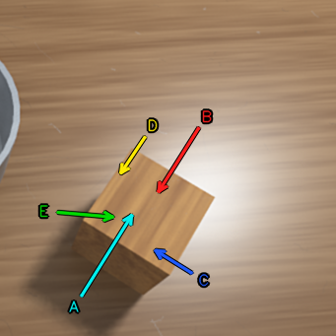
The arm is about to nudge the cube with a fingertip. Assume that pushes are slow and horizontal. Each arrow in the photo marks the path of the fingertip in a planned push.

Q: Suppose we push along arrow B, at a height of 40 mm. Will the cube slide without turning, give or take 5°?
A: Yes
